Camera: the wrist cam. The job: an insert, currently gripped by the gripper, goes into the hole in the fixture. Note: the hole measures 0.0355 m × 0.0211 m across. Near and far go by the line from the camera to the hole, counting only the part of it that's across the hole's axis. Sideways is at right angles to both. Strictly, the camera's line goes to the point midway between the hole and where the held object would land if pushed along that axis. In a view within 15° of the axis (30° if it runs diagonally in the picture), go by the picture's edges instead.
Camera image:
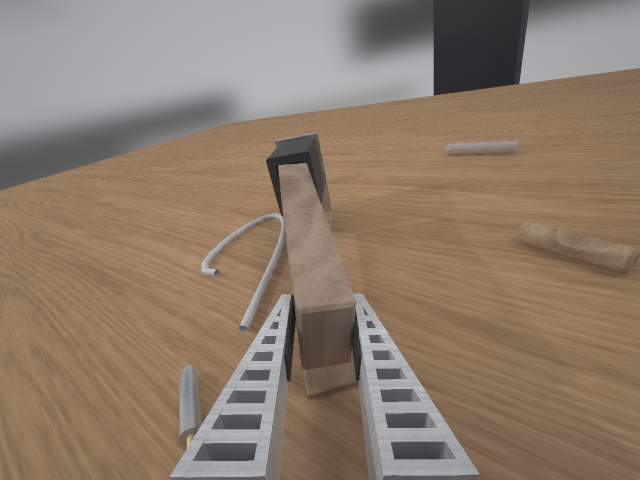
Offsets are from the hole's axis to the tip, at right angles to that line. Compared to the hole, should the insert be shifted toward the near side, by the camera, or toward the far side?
Toward the far side, 2.7 mm.
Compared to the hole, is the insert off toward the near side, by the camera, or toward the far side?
Toward the near side, 2.7 mm.
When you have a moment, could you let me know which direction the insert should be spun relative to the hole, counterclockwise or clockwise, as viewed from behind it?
Counterclockwise
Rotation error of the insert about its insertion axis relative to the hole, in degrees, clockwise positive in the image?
+10
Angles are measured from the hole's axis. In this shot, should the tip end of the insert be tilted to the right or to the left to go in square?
It should be tilted to the right.
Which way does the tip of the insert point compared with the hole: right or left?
Left
